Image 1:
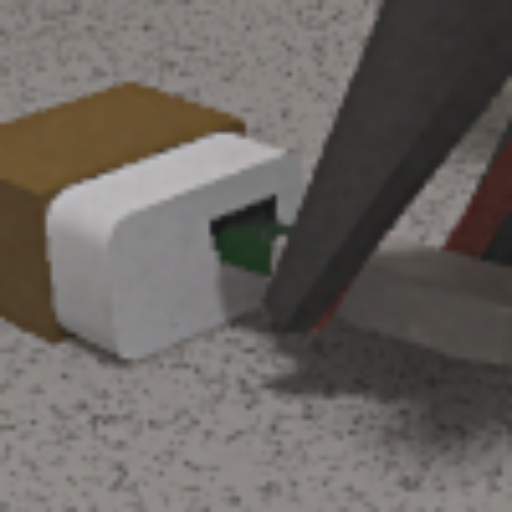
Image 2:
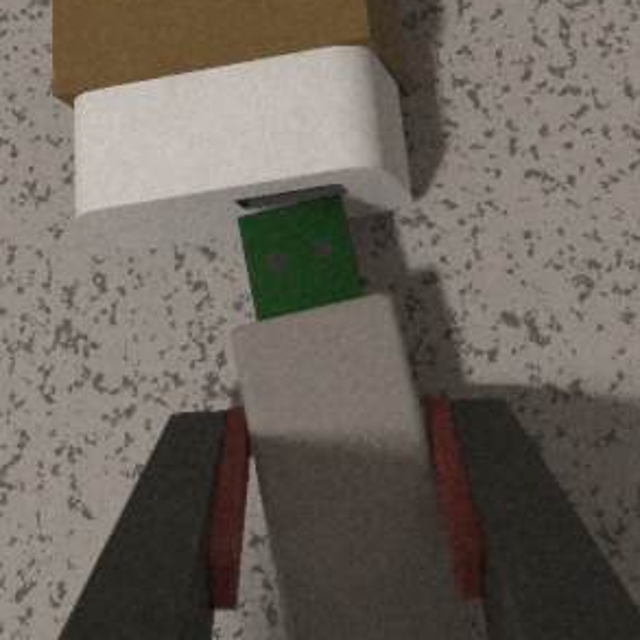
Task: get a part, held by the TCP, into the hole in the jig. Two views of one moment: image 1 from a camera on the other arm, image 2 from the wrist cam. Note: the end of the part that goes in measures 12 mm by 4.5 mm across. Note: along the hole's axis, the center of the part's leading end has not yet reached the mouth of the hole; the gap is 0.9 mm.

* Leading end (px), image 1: (244, 240)
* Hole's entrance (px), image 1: (244, 222)
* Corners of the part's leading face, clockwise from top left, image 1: (218, 229), (273, 220), (270, 250), (215, 261)
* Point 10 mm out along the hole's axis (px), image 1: (292, 241)
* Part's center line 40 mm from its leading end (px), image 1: (476, 309)
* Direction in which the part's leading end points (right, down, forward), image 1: [-0.75, -0.16, 0.64]
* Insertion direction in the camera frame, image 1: [-0.66, -0.20, 0.72]
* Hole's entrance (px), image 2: (291, 196)
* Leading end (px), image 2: (289, 210)
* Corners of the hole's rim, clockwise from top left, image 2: (232, 200), (340, 182), (350, 193), (245, 210)
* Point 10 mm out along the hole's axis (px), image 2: (300, 288)
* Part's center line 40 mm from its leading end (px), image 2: (372, 600)
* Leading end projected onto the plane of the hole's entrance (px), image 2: (288, 202)
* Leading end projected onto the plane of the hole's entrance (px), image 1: (240, 238)
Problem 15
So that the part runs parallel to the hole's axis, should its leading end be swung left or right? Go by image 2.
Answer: Right
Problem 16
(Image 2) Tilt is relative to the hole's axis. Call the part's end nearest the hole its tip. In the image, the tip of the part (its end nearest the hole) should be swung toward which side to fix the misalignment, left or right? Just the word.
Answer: right
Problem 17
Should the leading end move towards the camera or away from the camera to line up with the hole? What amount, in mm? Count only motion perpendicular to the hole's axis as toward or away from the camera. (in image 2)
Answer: Towards, 2.3 mm
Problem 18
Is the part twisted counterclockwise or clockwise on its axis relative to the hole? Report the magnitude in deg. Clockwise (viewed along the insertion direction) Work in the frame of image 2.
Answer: Clockwise, 13.6°
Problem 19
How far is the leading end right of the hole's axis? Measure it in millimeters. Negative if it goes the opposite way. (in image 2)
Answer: -0.4
